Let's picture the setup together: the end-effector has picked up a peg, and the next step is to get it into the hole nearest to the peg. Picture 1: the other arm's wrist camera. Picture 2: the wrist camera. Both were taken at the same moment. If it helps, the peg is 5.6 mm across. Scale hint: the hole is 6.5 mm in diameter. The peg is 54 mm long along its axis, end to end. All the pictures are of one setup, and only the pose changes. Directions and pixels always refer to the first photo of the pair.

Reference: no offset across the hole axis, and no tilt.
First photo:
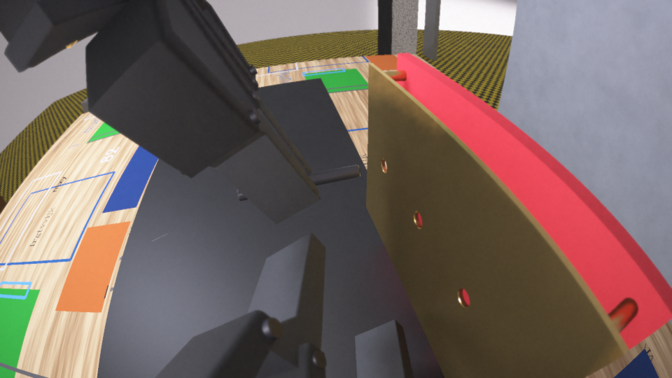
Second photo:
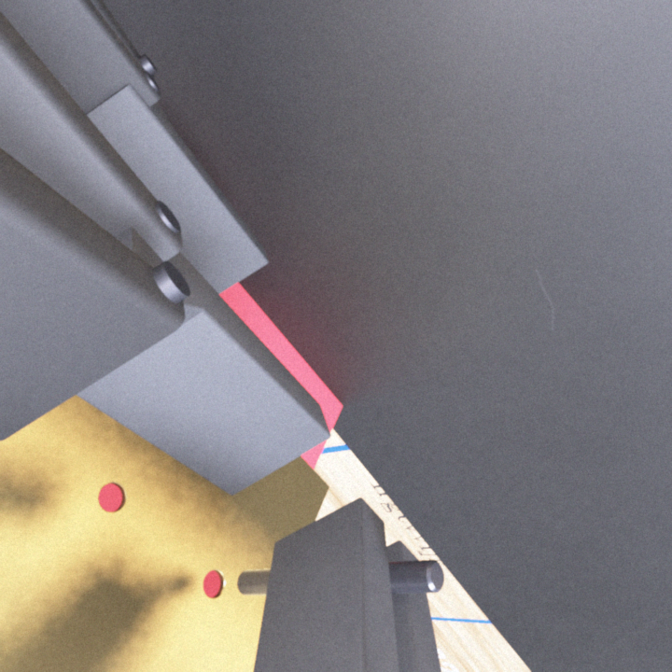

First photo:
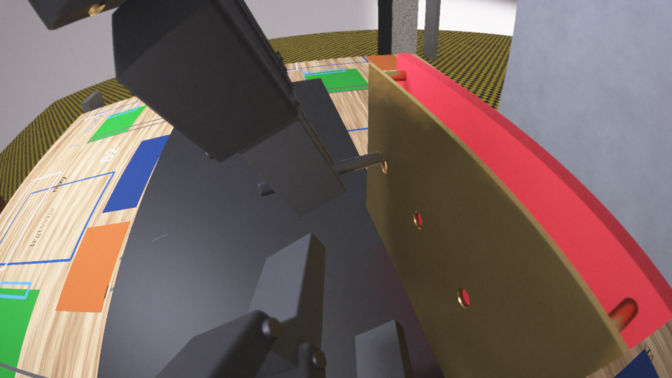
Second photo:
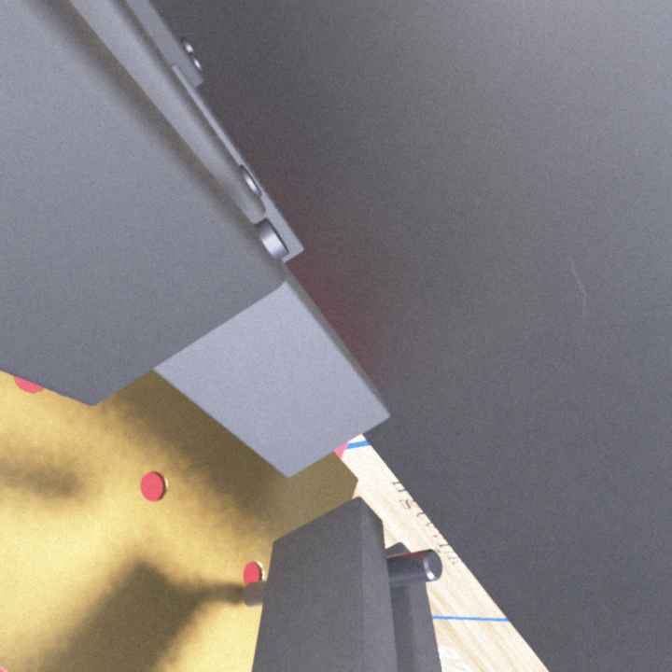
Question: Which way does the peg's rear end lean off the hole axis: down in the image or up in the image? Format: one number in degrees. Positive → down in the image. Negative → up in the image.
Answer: 4
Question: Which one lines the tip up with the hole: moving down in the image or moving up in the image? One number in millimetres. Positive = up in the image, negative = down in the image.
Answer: -4.1
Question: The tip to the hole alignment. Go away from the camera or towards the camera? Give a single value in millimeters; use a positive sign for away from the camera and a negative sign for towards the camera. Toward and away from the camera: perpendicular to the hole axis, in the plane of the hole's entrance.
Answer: 3.3
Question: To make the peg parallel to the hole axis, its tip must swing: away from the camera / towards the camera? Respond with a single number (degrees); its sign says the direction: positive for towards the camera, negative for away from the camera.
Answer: 2
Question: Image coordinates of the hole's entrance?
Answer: [384, 165]
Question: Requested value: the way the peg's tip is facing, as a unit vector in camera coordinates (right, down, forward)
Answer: [0.94, -0.27, 0.20]

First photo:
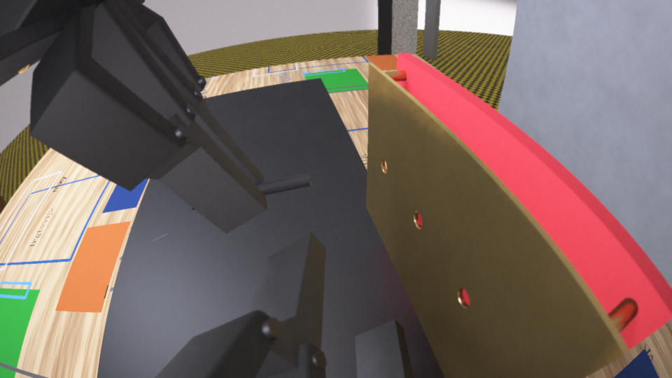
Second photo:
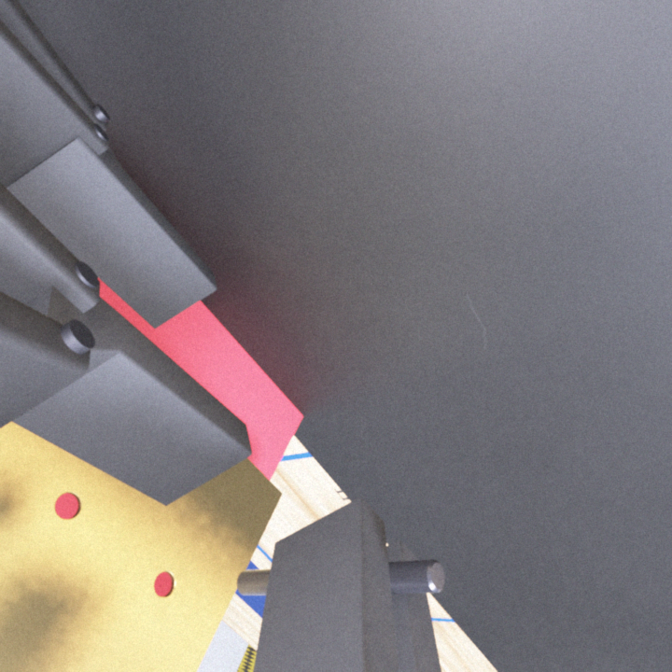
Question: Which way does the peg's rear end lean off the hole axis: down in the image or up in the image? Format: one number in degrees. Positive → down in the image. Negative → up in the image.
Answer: 0
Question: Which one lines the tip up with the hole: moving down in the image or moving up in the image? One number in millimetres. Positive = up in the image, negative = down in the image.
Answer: -0.3
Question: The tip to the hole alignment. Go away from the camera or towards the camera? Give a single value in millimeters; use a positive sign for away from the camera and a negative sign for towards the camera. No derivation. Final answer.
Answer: 0.2
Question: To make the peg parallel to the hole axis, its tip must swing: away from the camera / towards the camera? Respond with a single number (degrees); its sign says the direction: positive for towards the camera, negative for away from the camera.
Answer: 0
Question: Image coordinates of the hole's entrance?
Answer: [384, 165]
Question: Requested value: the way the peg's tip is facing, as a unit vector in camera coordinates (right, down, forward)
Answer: [0.97, -0.20, 0.16]

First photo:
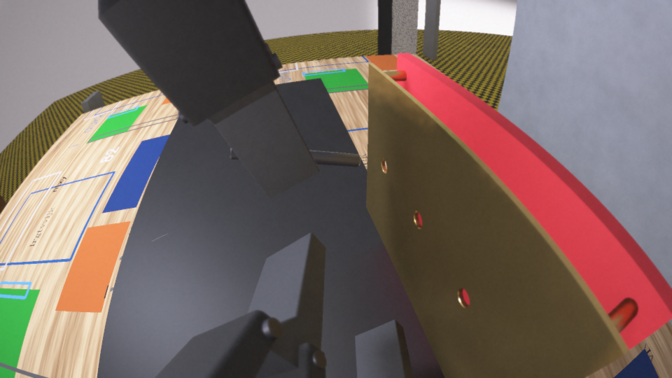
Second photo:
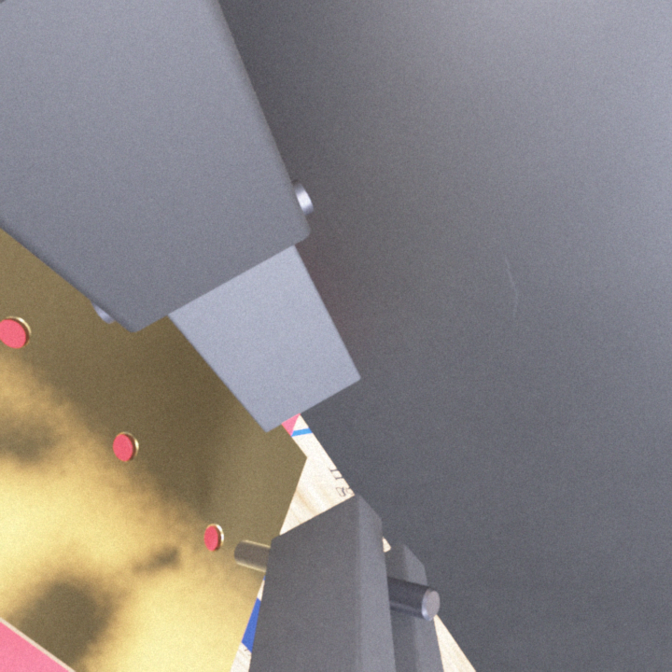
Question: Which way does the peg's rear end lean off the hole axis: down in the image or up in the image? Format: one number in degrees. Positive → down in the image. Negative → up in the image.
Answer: -14
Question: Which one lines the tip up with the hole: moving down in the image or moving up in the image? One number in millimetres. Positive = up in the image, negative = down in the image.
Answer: -4.3
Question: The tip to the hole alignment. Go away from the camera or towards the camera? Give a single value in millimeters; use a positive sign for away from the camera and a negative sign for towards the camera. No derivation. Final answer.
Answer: 3.4
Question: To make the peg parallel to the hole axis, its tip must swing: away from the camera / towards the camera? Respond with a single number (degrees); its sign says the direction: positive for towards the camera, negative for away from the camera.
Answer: 9
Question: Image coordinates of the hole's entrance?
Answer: [384, 165]
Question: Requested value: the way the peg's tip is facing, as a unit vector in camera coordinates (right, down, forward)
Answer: [0.95, 0.04, 0.32]

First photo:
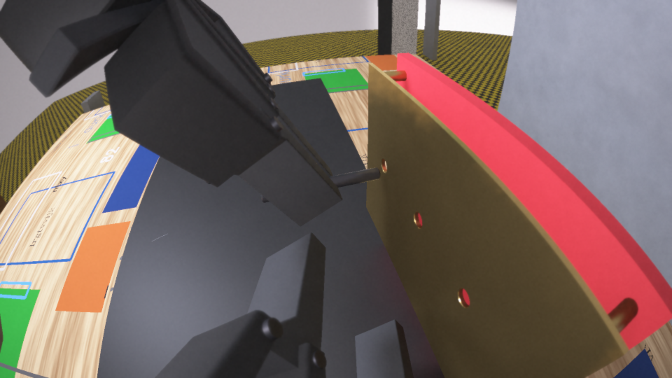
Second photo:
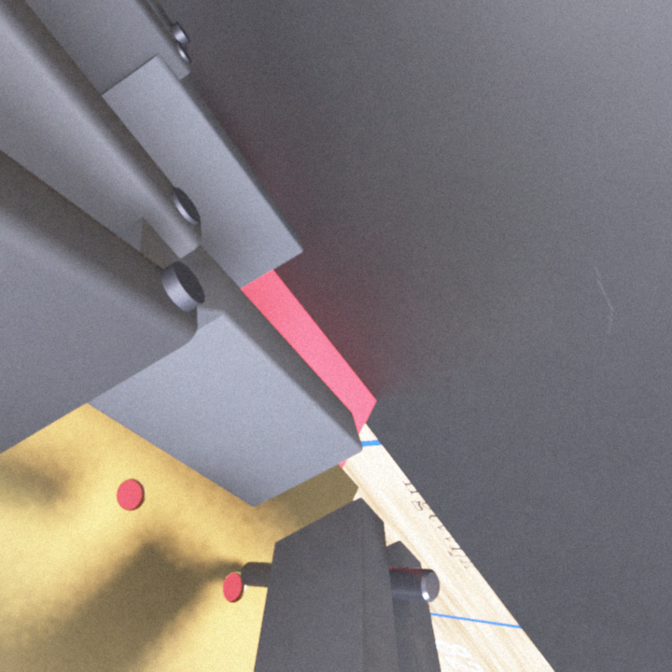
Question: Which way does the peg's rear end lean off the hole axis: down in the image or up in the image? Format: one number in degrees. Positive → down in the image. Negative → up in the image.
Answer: 0
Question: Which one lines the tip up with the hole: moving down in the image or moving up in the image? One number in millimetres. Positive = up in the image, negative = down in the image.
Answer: 2.8
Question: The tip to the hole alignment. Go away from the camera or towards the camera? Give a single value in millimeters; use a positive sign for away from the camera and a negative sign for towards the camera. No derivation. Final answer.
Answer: -2.4
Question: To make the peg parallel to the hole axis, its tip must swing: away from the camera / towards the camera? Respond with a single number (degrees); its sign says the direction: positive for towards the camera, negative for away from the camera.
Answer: 0
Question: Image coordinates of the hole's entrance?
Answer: [384, 165]
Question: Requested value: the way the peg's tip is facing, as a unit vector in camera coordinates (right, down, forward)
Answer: [0.97, -0.20, 0.16]
